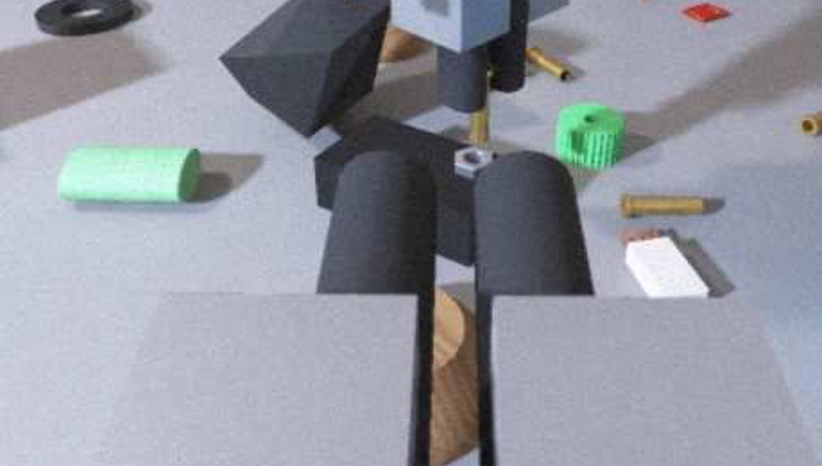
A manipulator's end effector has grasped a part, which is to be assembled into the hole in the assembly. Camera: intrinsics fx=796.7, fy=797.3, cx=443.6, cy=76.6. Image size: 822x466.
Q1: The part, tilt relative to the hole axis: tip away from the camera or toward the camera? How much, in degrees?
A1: 0.0 deg
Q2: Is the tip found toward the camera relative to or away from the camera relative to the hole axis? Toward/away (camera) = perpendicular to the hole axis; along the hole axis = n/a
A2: away
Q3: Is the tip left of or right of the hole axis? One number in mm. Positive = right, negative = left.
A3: 1.7
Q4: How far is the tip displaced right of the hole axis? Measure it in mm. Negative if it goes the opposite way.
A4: 1.7
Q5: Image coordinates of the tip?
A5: [479, 138]
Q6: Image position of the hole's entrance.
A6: [473, 157]
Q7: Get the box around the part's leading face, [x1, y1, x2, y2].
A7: [469, 133, 488, 143]
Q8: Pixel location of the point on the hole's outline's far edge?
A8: [473, 152]
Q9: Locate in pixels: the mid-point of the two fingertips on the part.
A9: [481, 92]
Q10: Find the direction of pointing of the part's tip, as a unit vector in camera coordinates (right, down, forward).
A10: [-0.01, 0.89, 0.46]
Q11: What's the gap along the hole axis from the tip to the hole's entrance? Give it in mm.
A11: 7.0 mm
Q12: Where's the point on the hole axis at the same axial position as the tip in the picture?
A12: [474, 141]
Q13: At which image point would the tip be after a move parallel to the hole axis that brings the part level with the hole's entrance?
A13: [478, 154]
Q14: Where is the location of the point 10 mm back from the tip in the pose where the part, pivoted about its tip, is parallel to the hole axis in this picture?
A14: [479, 114]
